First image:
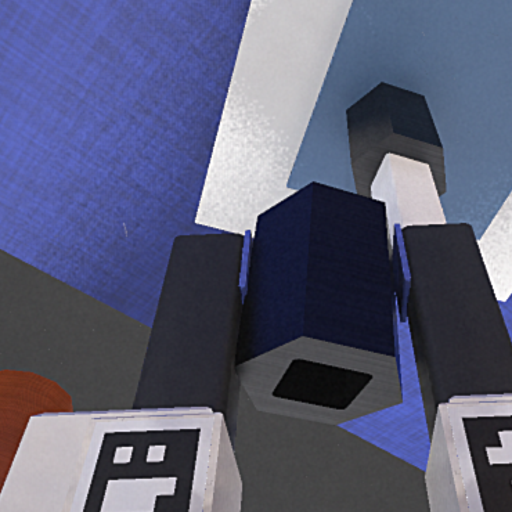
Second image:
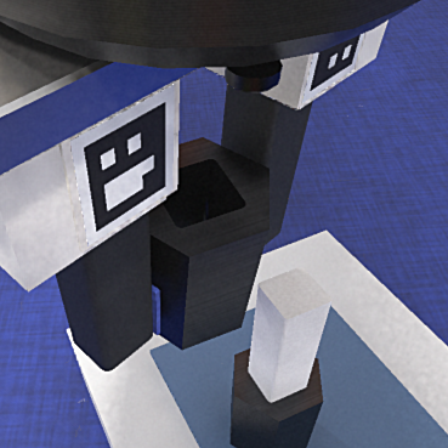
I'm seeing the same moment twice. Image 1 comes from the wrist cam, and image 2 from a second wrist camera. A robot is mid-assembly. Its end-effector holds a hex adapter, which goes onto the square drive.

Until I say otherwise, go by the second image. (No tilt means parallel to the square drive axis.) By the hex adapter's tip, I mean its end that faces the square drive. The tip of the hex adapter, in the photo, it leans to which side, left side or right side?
left
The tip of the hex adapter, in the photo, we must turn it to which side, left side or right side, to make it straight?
right
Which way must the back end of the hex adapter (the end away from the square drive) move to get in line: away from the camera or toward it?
Away from the camera
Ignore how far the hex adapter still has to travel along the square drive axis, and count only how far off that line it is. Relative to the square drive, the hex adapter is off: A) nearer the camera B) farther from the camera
A
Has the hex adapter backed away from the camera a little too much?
No
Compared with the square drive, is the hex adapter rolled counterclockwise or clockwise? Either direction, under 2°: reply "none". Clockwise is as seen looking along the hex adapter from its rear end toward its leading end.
none
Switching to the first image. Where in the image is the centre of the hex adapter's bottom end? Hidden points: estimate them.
[326, 233]
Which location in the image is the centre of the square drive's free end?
[420, 271]
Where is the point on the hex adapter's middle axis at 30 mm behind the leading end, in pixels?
[321, 367]
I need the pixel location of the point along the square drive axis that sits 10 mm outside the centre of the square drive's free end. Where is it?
[427, 304]
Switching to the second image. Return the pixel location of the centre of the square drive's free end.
[294, 291]
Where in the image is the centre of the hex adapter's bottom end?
[187, 295]
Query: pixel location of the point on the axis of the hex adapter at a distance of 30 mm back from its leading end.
[195, 204]
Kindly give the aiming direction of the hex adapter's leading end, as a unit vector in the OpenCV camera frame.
[0.03, 0.54, 0.84]
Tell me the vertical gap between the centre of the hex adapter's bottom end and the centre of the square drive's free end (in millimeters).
4.5 mm
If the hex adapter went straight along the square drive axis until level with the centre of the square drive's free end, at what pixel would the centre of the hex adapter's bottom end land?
[188, 307]
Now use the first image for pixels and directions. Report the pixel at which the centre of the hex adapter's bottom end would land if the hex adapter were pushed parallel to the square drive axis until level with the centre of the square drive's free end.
[326, 219]
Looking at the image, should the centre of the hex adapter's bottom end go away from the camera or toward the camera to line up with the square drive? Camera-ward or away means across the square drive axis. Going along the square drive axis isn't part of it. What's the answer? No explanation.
away
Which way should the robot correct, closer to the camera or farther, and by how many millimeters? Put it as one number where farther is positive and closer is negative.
+17.6 mm
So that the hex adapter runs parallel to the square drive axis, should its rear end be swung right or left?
right
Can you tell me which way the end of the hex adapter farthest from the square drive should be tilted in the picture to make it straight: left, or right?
Right
